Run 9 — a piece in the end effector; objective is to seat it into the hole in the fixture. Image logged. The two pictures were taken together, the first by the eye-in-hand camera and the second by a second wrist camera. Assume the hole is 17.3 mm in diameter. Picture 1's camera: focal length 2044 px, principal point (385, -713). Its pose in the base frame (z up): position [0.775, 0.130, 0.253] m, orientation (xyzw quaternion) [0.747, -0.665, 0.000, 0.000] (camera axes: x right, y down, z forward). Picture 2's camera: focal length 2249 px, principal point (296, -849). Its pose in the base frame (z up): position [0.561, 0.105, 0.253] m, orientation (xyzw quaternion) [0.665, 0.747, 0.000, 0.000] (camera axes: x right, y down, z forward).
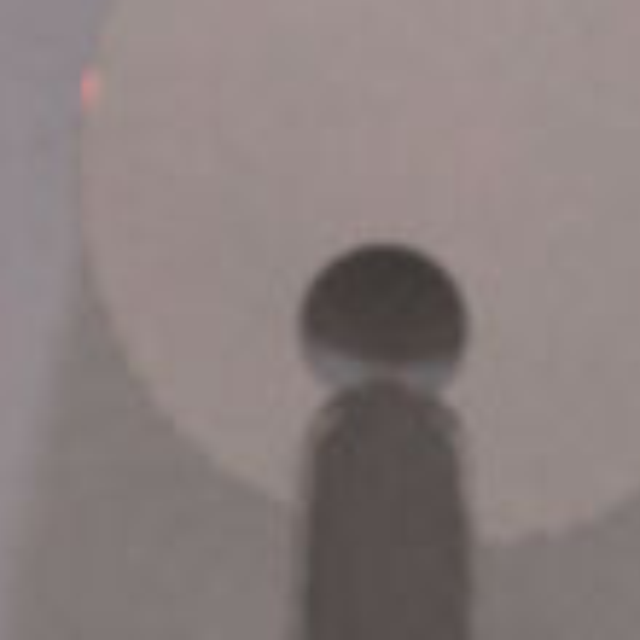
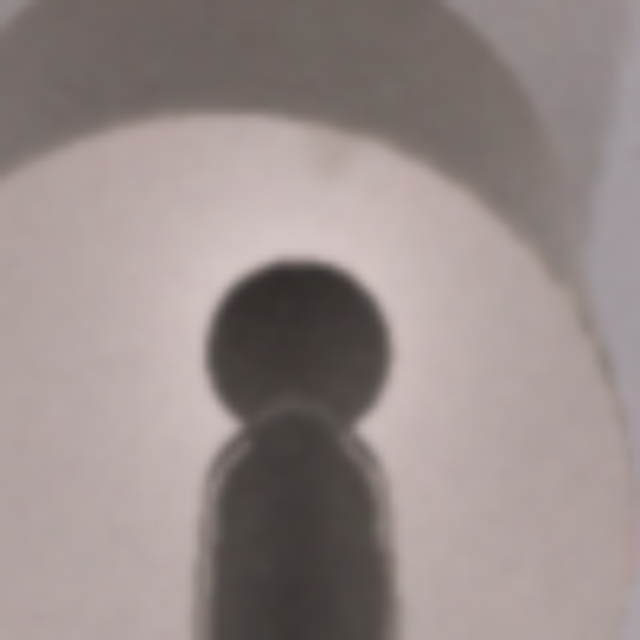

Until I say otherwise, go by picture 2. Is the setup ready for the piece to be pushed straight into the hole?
Yes. It's lined up and straight, so slide it straight in.

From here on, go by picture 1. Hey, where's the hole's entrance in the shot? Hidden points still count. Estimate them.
(383, 329)

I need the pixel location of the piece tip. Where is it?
(385, 381)

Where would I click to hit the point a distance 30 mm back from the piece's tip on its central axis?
(385, 579)

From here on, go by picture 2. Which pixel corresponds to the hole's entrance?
(298, 351)

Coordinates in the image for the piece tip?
(296, 410)

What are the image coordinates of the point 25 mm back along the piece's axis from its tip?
(296, 592)

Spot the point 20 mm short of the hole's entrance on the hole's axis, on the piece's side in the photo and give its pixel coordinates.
(299, 480)

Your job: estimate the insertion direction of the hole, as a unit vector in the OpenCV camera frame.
[0.00, 0.00, 1.00]

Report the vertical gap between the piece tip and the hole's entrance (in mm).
10 mm

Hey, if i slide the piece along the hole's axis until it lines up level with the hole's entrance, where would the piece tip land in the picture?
(296, 351)

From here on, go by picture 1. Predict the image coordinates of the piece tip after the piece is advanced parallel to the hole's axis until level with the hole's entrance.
(385, 329)
